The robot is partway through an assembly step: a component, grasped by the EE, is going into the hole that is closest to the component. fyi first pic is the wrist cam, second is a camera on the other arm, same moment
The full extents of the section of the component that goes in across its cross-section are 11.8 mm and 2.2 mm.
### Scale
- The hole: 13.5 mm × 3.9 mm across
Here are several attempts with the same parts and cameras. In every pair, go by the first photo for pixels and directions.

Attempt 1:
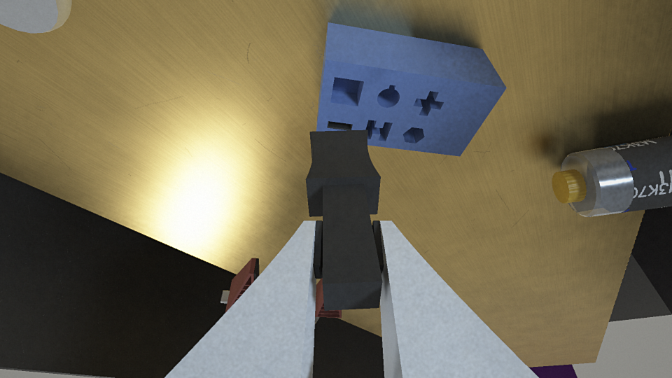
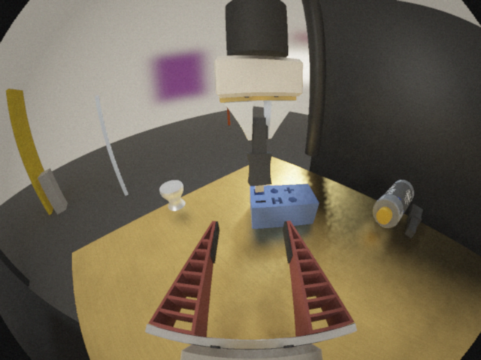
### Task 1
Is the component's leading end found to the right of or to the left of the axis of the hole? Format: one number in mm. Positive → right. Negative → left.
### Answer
-0.9

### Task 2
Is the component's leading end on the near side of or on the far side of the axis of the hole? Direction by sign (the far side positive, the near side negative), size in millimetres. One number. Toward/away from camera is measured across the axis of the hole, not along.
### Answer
-4.0

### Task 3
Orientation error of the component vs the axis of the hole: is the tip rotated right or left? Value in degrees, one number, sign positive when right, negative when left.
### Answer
-3

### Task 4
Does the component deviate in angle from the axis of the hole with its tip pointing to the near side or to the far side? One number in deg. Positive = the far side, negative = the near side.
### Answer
15
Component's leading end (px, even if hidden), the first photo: [338, 137]
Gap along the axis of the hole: 14.6 mm

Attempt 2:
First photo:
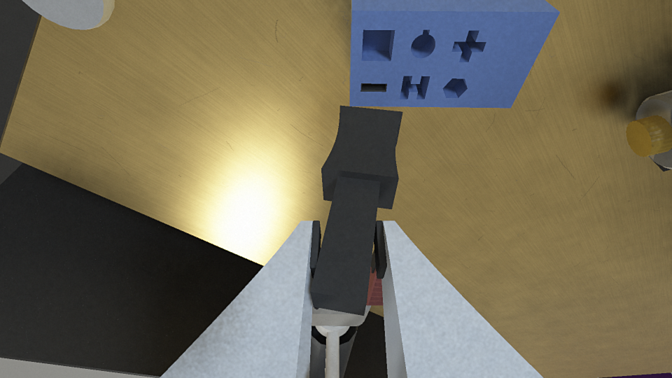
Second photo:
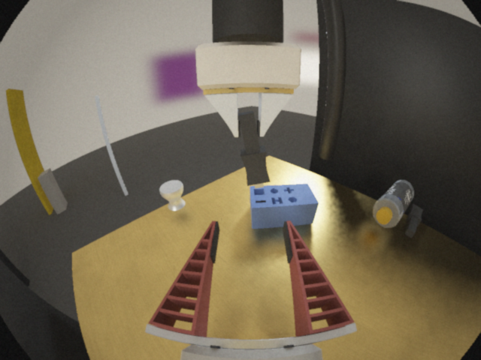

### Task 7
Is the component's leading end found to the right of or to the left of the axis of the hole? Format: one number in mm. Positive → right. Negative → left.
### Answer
-2.1

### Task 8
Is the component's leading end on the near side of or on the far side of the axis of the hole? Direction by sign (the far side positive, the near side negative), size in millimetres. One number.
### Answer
-1.2

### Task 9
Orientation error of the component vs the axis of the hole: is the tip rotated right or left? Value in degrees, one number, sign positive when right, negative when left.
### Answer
9
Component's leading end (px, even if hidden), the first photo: [372, 111]
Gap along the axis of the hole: 23.9 mm
